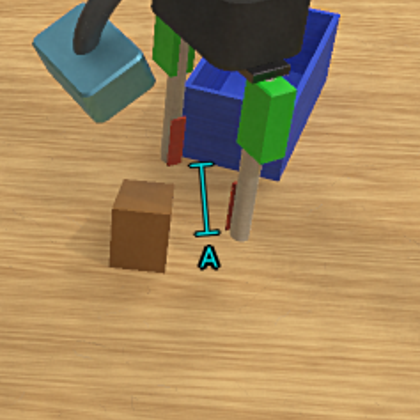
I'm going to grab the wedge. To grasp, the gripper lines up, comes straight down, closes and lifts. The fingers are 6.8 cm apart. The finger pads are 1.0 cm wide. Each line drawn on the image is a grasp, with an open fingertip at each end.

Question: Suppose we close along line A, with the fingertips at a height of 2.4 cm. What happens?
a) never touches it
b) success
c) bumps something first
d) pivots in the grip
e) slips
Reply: a
